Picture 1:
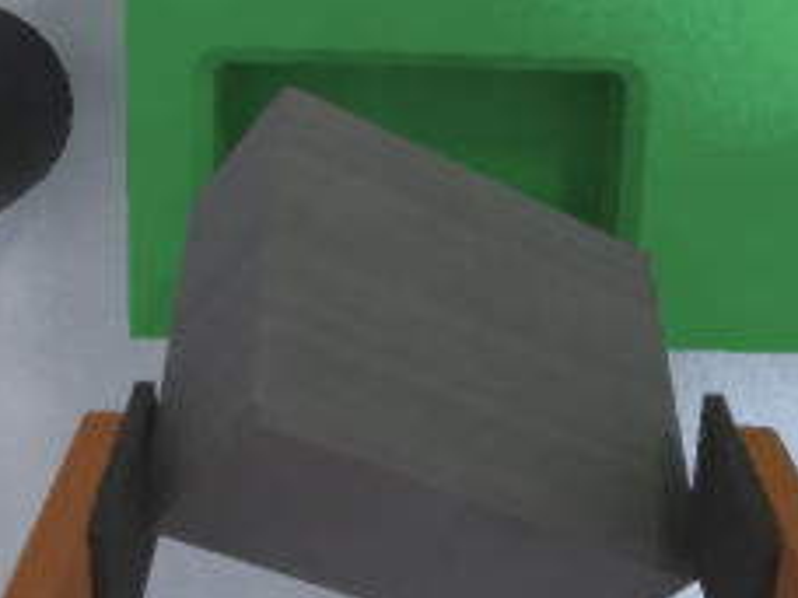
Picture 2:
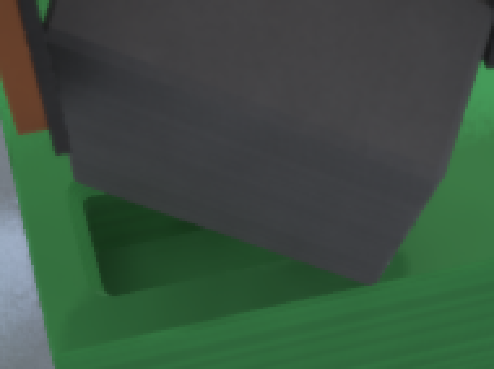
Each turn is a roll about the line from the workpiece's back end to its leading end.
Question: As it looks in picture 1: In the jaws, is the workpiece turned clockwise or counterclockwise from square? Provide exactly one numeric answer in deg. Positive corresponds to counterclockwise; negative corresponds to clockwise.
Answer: -31
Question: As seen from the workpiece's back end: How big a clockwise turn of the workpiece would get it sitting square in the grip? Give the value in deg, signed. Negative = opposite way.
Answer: -31
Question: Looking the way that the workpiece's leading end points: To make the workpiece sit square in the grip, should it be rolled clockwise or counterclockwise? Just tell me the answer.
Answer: Counterclockwise
